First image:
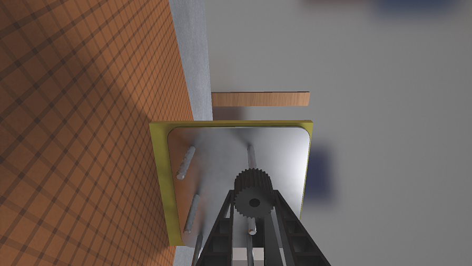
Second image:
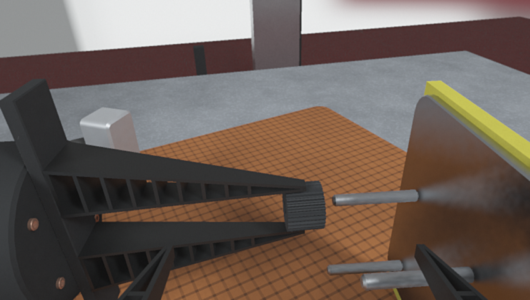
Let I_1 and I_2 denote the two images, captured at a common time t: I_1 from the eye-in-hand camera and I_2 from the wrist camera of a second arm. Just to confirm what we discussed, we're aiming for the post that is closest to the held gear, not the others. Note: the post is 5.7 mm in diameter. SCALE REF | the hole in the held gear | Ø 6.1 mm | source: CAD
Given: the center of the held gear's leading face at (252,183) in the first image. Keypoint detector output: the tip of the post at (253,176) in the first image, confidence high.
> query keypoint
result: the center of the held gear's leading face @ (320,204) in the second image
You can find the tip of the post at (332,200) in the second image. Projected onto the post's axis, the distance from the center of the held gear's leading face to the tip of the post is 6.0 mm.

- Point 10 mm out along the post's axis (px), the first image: (254,186)
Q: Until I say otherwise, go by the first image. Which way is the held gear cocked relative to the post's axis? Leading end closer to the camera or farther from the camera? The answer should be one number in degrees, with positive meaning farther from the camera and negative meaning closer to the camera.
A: -1
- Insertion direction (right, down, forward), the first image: [0.01, -0.38, 0.93]
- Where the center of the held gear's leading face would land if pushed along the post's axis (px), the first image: (252,178)
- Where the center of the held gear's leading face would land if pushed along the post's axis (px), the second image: (333,203)
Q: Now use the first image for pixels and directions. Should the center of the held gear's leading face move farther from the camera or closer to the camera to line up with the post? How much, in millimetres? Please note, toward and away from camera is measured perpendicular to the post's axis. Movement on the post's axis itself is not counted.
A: 0.8 mm closer
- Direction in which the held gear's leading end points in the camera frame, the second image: [1.00, -0.07, 0.05]
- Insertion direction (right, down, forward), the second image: [1.00, -0.06, 0.03]
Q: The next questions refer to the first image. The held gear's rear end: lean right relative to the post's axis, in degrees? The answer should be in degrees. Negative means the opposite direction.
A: 0
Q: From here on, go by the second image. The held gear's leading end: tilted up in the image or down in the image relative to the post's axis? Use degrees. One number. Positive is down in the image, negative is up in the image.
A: -1
